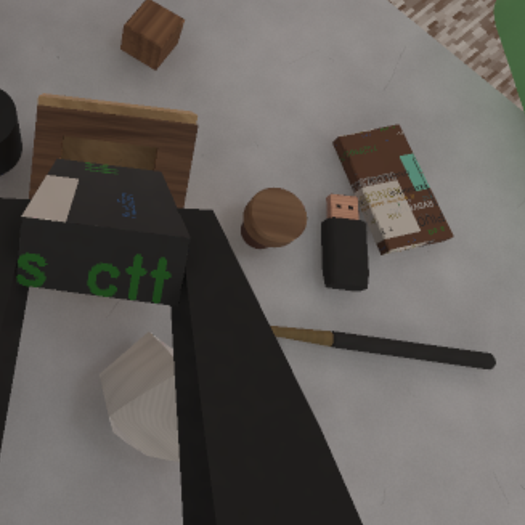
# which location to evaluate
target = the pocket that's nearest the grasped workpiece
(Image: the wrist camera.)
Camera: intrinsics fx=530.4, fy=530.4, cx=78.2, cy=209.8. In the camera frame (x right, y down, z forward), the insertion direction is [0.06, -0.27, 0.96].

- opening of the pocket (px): (107, 163)
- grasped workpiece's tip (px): (106, 187)
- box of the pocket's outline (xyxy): [58, 135, 157, 191]
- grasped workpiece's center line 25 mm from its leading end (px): (104, 211)
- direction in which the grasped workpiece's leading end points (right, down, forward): [0.06, -0.26, 0.96]
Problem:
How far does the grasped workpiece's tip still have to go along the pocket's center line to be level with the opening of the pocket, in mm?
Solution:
Hard to tell when looking along the axis: roughly 18 to 36 mm. A look from the side would settle it.
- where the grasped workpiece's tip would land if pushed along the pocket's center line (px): (106, 170)
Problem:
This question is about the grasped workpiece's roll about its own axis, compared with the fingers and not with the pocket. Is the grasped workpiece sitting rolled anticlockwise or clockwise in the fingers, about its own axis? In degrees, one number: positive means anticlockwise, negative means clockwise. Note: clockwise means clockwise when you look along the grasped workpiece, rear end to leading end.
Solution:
-4.1
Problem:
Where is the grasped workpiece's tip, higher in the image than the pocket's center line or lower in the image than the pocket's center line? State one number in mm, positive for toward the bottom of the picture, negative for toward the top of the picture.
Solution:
2.1
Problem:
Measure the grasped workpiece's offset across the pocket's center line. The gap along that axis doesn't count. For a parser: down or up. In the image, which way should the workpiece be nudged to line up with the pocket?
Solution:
up
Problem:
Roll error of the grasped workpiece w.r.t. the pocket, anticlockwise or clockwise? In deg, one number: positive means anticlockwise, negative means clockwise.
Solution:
0.0
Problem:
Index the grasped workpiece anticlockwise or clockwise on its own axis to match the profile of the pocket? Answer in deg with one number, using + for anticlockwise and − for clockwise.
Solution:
0.0
